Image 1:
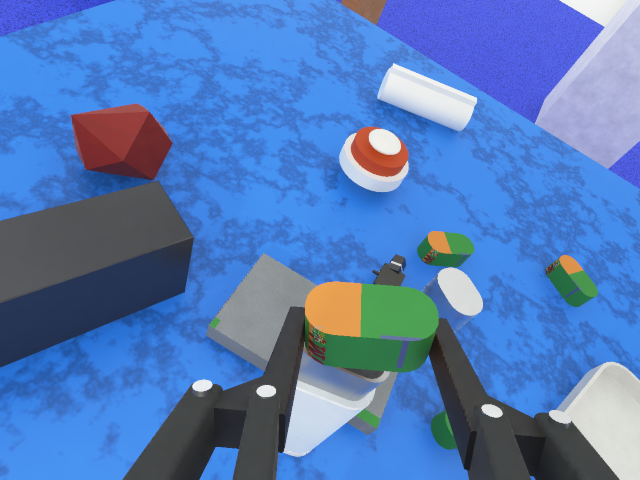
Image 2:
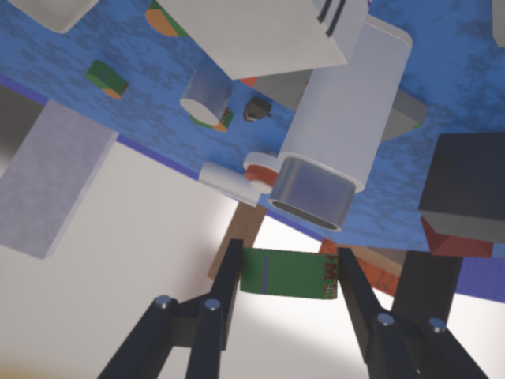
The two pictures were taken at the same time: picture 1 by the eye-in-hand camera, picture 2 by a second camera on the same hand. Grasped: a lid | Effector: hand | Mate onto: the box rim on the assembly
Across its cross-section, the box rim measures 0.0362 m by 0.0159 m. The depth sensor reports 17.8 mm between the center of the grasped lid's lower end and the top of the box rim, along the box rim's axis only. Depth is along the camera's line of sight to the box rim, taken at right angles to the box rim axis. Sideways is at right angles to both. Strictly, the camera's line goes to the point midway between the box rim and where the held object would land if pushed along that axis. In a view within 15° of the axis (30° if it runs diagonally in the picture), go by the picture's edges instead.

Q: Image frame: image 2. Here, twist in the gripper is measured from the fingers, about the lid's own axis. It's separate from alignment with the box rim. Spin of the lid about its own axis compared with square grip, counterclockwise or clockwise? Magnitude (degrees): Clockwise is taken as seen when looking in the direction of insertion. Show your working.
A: Across its leading end, its midline runs from x=242, y=247 to x=338, y=254
Square in the fingers, that would run from x=242, y=247 to x=338, y=254
So it's rolled about 0°
Final answer: 0°
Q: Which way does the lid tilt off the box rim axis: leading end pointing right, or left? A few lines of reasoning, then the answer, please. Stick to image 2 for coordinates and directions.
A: Leading end at x=290, y=251
10 mm back along its center line: x=288, y=274
If it were straight, that would be at x=282, y=273
The difference has a component of 6.9 px right
At about 2.38 px/mm, that's 6.9 / 2.38 = 2.9 mm
Its back end leans asin(2.9 / 10) = 17° that way, so its leading end points left
Final answer: left
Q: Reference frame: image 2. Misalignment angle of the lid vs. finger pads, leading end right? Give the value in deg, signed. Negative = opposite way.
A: 0
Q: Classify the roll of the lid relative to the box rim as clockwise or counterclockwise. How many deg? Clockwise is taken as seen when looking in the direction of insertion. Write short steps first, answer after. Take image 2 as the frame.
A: Across its leading end, its midline runs from x=242, y=247 to x=338, y=254
Matched to the box rim, that would run from x=242, y=247 to x=336, y=254
So it's rolled about 9° counterclockwise
Final answer: counterclockwise, 9°
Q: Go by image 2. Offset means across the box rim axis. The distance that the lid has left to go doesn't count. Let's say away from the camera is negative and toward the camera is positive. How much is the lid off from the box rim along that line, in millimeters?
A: +4.3 mm
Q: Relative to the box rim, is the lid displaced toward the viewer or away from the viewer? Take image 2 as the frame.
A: Toward the viewer
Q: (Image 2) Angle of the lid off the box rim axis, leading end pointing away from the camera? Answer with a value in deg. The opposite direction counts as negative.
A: -9
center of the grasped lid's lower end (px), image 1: x=366, y=342
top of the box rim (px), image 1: x=346, y=351
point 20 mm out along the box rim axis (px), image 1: x=367, y=327
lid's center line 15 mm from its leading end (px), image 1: x=370, y=314
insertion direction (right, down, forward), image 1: [-0.31, 0.58, 0.76]
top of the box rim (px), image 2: x=304, y=215
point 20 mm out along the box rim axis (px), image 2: x=288, y=257
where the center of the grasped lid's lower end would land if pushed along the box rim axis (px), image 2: x=304, y=213
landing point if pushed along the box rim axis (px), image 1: x=347, y=362
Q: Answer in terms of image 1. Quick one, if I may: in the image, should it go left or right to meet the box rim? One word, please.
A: left
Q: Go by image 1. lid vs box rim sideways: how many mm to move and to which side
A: 2.9 mm, left
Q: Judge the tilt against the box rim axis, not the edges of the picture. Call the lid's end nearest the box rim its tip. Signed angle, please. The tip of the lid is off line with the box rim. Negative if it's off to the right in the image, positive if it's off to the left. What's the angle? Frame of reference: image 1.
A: -19°
